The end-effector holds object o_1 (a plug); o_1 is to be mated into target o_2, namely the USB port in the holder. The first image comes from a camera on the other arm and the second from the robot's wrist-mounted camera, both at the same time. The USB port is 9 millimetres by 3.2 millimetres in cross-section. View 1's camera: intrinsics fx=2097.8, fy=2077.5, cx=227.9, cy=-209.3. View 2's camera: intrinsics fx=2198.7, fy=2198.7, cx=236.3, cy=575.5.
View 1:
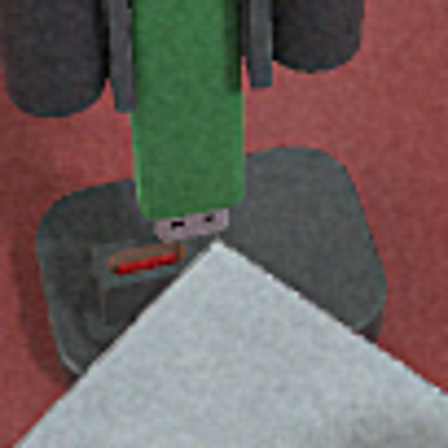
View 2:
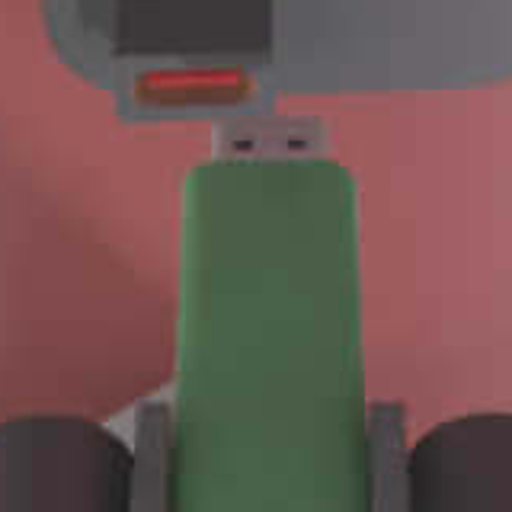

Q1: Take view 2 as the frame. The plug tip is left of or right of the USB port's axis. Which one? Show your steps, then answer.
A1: Tip at x=269, y=129, USB port at x=193, y=88
Gap along the axis ≈ 4.5 mm
Pushed straight in, it lands at x=269, y=90
Its miss has a component of 75.8 px right
Scale that way ≈ 13.86 px/mm
Offset = 75.8 / 13.86 = 5.5 mm
=> right

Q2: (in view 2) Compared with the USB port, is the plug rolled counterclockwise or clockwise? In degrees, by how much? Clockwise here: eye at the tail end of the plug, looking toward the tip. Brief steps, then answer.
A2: Across its tip, its midline runs from x=211, y=129 to x=327, y=128
Matched to the USB port, that would run from x=211, y=131 to x=327, y=127
So it's rolled about 2° clockwise
=> clockwise, 2°

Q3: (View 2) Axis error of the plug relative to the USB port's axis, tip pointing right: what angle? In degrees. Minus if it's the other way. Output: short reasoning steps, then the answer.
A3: Tip at x=269, y=129
30 mm back along its center line: x=270, y=433
If it were straight, that would be at x=270, y=433
The difference has a component of 0.0 px right
At about 16.13 px/mm, that's 0.0 / 16.13 = 0.0 mm
Its tail end leans asin(0.0 / 30) = 0° that way
=> 0
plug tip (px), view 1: x=192, y=228
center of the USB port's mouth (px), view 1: x=146, y=257
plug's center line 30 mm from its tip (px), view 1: x=183, y=65
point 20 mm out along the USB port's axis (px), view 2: x=187, y=274
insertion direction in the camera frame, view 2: [0.01, -0.76, 0.65]
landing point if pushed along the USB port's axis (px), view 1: x=193, y=250
